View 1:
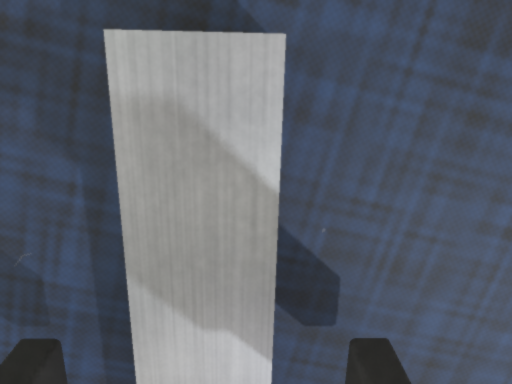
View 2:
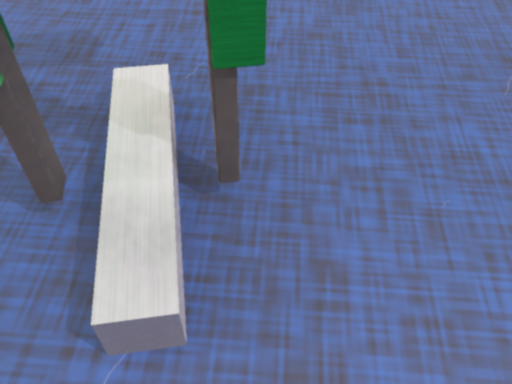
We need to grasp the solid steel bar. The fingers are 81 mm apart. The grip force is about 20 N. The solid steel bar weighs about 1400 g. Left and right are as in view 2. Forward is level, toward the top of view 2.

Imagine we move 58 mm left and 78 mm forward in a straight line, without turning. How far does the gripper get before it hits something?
About 49 mm
